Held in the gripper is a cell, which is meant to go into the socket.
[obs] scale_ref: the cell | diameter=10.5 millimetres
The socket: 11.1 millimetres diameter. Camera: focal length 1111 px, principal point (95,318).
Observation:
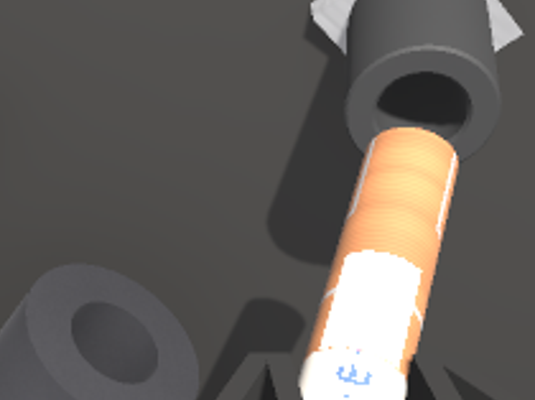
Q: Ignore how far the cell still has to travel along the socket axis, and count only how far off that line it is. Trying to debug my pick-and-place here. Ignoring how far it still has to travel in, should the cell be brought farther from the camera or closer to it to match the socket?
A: Farther
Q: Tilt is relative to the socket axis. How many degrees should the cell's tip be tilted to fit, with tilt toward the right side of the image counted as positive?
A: -12°
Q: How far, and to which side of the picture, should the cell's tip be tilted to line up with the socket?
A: 12° to the left
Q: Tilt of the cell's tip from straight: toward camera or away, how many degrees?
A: Toward, 8°
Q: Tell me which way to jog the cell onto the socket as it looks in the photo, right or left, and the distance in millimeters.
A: Right, 1.3 millimeters
